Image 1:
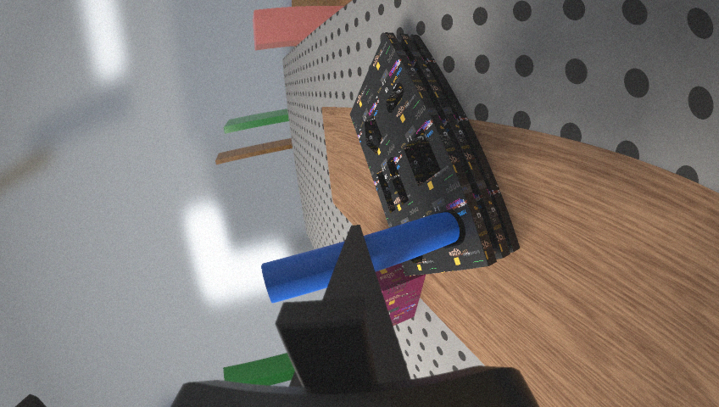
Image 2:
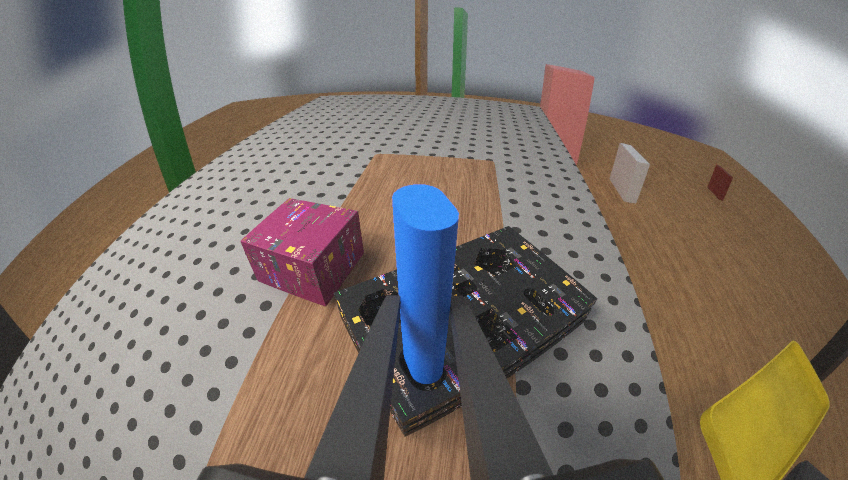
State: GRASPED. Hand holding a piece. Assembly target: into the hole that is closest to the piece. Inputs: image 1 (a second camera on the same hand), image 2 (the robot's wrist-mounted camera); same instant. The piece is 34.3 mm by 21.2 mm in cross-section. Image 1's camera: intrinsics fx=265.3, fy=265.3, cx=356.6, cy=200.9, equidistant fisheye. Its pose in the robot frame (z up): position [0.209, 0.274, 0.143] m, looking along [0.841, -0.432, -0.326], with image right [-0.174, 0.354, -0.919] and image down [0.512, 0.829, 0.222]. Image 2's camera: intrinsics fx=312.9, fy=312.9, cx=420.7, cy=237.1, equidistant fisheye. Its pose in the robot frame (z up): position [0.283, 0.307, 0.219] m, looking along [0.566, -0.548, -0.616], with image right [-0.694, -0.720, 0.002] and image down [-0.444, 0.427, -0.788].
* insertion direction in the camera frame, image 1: [0.92, -0.22, 0.33]
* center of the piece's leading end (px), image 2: (422, 361)
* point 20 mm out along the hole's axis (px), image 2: (422, 351)

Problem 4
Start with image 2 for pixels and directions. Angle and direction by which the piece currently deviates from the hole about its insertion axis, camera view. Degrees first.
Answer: 10° clockwise

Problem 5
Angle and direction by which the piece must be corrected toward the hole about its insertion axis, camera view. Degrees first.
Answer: 10° counterclockwise
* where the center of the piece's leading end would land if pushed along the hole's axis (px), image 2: (422, 362)

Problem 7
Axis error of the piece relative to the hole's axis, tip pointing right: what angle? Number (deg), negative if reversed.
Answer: 0

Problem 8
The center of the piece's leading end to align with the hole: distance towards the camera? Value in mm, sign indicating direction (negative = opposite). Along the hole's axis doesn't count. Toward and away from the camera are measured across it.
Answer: 3.3
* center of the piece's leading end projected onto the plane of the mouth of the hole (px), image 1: (444, 227)
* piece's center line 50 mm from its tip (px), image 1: (379, 249)
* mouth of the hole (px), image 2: (422, 366)
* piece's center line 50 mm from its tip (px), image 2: (423, 316)
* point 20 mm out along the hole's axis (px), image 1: (424, 238)

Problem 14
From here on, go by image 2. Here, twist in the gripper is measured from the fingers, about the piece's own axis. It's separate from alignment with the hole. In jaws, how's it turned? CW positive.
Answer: -20°

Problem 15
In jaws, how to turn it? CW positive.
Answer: +20°
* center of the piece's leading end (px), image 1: (443, 227)
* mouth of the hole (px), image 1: (447, 229)
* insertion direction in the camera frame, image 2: [0.00, 0.79, 0.62]
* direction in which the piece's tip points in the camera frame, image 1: [0.92, -0.22, 0.33]
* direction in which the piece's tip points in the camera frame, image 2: [0.00, 0.79, 0.62]
